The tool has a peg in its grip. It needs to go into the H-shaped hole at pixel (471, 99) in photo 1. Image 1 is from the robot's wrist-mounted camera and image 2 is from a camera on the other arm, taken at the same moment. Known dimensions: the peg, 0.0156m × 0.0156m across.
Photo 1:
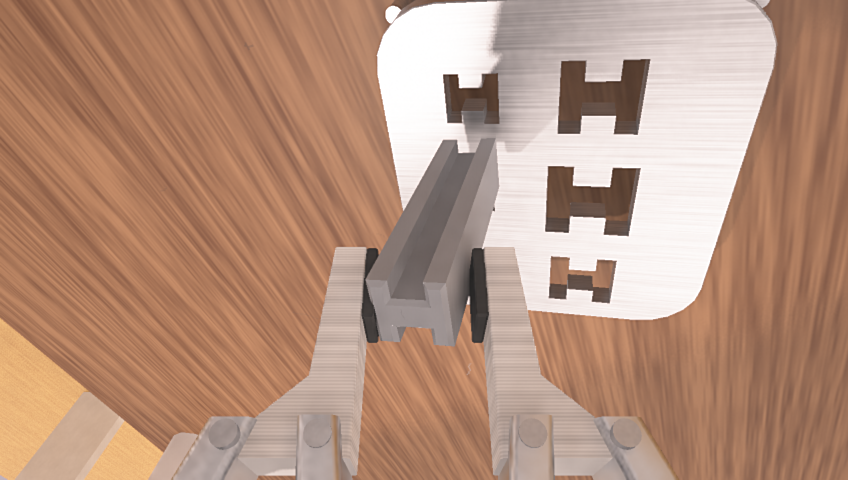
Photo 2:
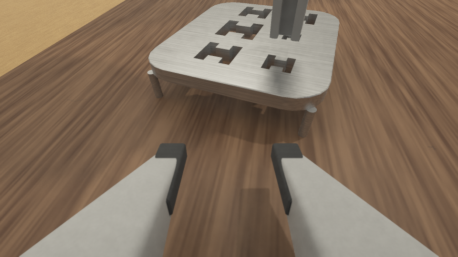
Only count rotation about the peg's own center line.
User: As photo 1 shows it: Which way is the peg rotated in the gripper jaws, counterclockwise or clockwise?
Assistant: counterclockwise

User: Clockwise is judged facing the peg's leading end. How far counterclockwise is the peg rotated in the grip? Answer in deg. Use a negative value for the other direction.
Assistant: -8
